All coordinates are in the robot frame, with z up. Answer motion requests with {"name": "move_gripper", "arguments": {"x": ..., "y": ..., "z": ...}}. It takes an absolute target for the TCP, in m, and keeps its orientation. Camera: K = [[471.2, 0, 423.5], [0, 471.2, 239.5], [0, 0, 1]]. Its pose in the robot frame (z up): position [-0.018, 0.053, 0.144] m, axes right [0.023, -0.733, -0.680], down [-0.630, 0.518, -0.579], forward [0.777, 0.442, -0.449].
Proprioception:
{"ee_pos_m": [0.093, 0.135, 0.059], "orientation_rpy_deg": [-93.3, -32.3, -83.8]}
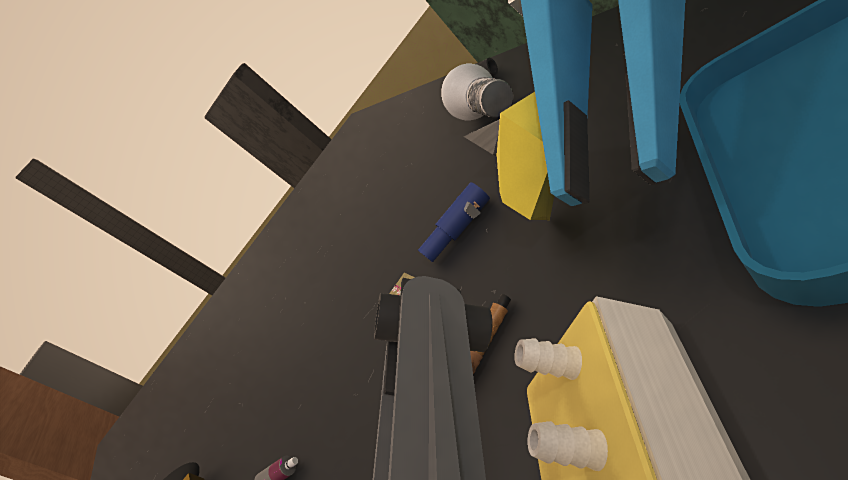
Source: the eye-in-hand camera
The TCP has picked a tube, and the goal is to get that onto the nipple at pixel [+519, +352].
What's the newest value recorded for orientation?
[-93.3, -32.3, -83.8]
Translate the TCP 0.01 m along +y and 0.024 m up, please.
{"name": "move_gripper", "arguments": {"x": 0.093, "y": 0.145, "z": 0.083}}
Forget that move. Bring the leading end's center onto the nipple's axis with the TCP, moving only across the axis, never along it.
{"name": "move_gripper", "arguments": {"x": 0.083, "y": 0.132, "z": 0.061}}
